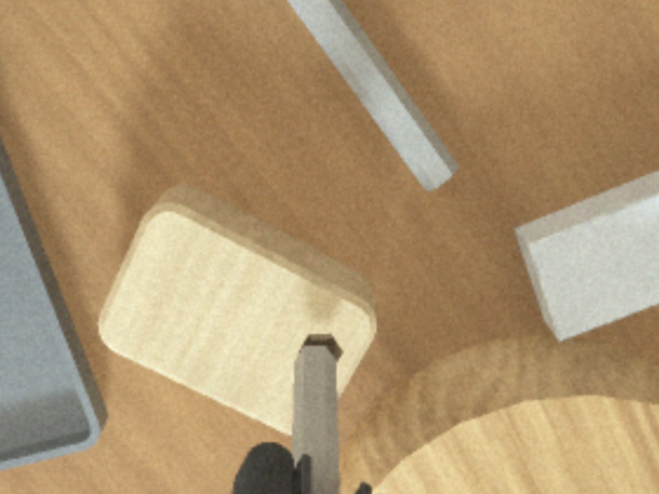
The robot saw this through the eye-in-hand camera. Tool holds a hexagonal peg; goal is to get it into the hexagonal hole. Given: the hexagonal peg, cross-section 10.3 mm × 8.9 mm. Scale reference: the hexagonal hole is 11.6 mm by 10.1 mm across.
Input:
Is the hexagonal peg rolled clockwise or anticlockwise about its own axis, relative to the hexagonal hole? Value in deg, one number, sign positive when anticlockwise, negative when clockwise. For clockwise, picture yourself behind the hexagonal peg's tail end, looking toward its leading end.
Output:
0

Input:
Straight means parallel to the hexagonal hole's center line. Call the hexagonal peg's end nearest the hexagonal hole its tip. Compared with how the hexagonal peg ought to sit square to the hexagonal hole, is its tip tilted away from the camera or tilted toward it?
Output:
Toward it

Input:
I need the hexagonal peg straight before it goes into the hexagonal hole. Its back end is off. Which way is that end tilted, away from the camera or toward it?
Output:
Away from the camera.

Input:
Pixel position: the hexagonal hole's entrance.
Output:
(320, 352)

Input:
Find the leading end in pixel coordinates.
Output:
(315, 361)

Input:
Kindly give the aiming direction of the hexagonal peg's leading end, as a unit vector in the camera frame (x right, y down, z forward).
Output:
[-0.02, -0.64, 0.76]

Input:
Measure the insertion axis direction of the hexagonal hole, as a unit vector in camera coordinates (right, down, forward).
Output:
[-0.01, -0.42, 0.91]

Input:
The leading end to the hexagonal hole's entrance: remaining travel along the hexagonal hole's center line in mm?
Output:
8.3 mm

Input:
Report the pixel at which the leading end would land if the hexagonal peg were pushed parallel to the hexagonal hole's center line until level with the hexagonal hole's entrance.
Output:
(315, 350)

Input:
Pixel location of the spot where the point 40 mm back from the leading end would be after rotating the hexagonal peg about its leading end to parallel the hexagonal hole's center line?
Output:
(313, 425)
